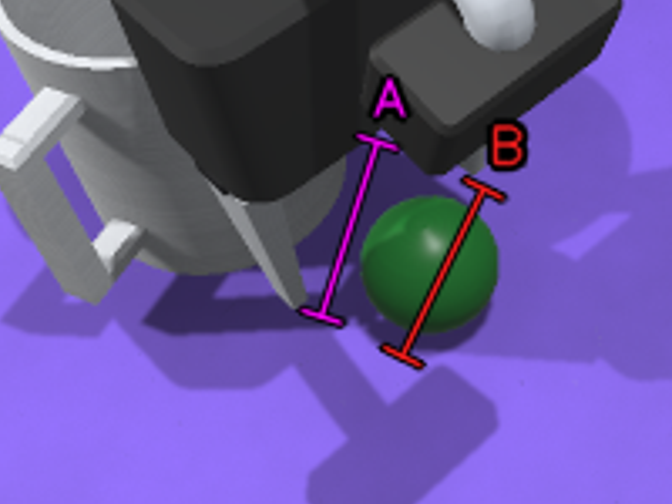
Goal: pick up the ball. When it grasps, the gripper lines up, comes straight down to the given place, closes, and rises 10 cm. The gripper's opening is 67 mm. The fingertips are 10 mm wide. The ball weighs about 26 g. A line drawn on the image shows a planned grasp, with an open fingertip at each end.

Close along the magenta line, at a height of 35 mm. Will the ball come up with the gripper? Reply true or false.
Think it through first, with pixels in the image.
Open fingertips: (321, 316) and (377, 142)
Way in: clear.
Between the pads: nothing. They close 2 mm to the side of it.
Answer: false
